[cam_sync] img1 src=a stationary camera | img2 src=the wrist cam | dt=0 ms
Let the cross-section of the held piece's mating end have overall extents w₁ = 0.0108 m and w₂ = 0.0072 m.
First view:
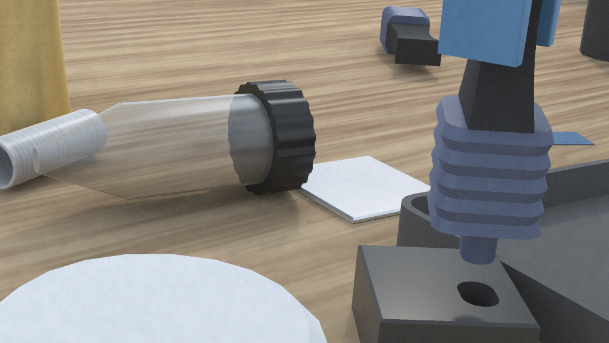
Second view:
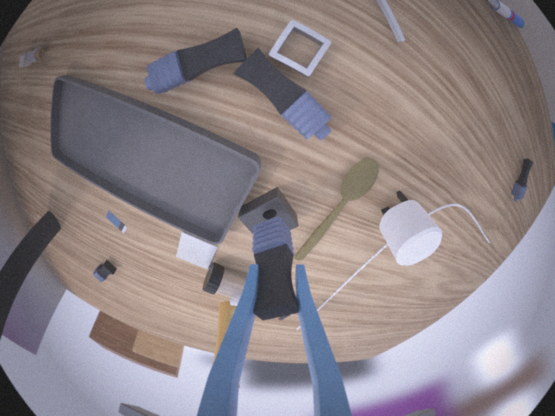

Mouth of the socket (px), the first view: (477, 293)
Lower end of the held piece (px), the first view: (476, 253)
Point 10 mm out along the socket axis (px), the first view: (484, 250)
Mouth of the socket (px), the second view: (269, 214)
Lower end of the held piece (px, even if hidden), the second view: (272, 223)
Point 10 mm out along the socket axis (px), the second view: (269, 222)
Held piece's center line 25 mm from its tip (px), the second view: (273, 248)
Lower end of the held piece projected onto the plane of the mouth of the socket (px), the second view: (272, 215)
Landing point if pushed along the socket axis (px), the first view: (470, 296)
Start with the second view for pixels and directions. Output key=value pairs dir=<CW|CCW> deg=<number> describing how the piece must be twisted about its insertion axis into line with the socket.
dir=CCW deg=7.5
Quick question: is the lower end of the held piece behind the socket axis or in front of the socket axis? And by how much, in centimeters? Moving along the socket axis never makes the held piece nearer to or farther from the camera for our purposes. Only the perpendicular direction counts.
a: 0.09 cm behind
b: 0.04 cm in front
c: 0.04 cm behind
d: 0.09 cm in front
a
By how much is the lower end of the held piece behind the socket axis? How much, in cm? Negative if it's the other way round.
0.09
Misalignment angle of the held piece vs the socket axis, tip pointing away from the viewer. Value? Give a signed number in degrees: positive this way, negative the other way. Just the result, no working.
-0.3
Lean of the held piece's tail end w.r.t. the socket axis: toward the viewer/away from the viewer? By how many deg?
Away, 0.3°
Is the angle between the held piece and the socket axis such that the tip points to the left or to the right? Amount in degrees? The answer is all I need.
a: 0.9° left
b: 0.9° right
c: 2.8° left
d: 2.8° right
c
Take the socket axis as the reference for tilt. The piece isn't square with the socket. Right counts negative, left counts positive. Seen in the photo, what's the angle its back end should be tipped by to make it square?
2.8°
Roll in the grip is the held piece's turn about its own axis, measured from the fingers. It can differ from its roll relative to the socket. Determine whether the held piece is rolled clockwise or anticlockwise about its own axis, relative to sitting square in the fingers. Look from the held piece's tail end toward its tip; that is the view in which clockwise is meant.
Anticlockwise
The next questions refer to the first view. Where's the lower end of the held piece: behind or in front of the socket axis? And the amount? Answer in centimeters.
In front, 0.17 cm
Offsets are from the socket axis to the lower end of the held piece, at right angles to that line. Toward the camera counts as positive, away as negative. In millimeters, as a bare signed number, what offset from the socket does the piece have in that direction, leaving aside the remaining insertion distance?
1.7
